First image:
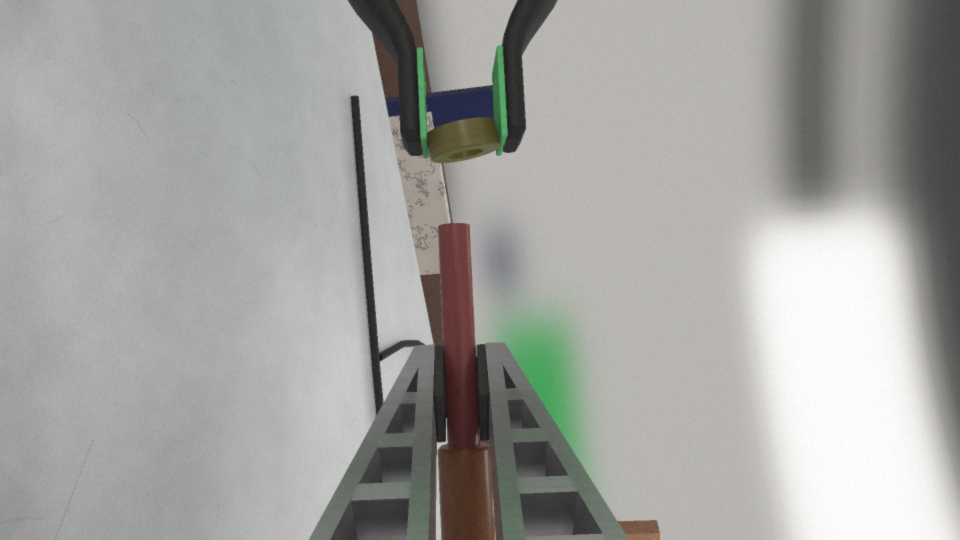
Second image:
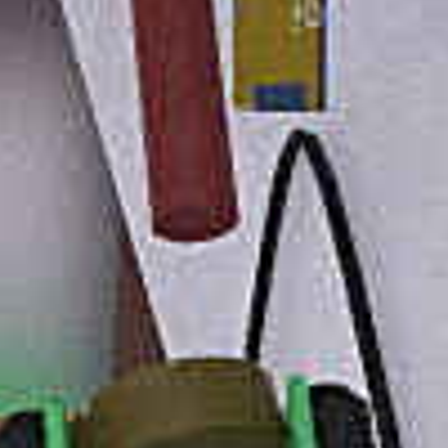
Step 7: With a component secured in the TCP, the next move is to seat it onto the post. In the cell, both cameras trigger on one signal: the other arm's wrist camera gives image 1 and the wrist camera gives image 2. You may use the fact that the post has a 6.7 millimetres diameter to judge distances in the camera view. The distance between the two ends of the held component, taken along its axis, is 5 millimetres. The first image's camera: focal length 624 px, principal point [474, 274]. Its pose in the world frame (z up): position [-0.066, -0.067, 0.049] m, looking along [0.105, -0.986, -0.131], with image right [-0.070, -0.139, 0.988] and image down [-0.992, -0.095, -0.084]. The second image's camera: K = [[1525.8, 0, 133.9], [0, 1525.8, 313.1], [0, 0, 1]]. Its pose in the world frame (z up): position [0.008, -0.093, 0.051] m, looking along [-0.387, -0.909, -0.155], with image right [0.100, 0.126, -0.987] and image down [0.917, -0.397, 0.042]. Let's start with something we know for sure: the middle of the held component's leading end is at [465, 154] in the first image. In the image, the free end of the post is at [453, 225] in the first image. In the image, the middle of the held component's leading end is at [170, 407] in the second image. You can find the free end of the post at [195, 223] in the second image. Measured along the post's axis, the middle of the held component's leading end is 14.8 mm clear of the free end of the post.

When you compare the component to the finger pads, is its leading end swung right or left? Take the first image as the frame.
right
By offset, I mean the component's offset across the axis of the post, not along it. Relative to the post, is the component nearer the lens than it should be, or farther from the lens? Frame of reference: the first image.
Nearer
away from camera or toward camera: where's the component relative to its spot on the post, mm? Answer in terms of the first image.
toward camera, 1.3 mm
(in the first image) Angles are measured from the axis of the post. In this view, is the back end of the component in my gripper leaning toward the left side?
Yes
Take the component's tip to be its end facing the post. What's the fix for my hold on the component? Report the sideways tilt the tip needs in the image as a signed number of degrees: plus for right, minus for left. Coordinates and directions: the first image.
-9.2°
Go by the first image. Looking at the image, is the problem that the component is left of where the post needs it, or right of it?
It's right of it.
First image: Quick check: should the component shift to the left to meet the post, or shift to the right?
It should shift to the left.
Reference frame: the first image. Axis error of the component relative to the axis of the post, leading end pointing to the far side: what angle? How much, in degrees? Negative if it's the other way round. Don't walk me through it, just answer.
6.2
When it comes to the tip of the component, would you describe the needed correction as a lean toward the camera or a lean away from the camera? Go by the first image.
Toward
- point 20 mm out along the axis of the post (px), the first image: [449, 133]
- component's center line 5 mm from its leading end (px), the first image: [460, 130]
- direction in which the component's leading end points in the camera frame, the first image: [0.21, 0.98, 0.01]
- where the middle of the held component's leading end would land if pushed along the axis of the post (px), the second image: [152, 219]
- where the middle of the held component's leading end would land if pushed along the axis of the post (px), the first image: [469, 224]
